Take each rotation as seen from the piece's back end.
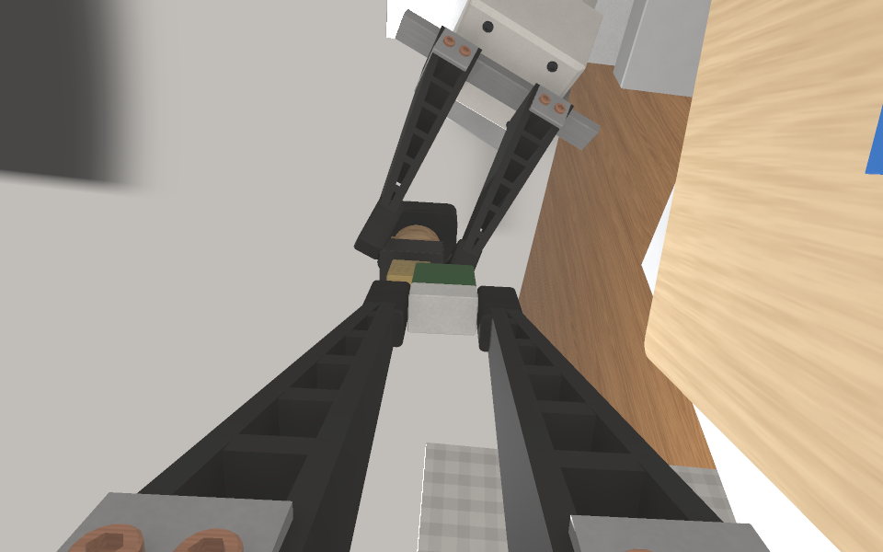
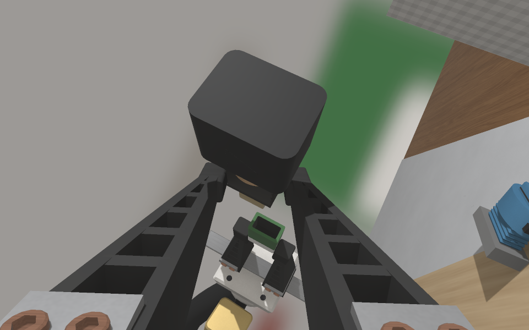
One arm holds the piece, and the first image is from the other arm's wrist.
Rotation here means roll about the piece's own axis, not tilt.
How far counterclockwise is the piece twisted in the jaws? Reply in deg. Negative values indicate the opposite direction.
-25.8
